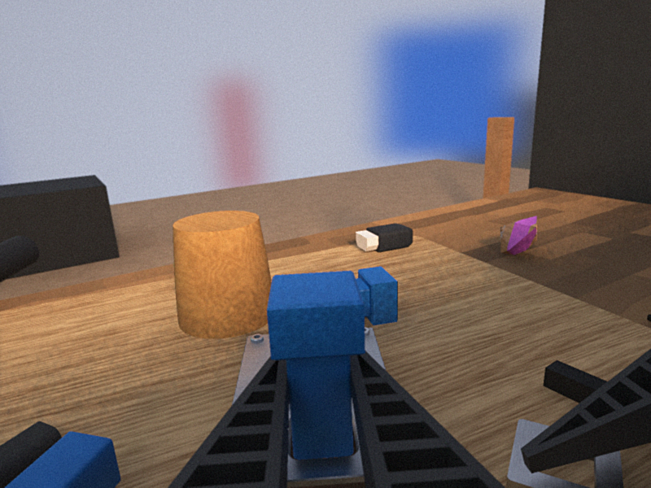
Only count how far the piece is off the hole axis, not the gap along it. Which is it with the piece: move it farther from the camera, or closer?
Move it farther from the camera, 4.3 mm.

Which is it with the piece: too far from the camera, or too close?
Too close to the camera, 4.3 mm.

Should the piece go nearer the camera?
No

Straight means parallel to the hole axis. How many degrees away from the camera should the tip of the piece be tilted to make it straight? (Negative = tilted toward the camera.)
1.5°

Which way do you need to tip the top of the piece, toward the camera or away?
toward

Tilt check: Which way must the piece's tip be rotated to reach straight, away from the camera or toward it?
The tip must be rotated 1.5° away from the camera.
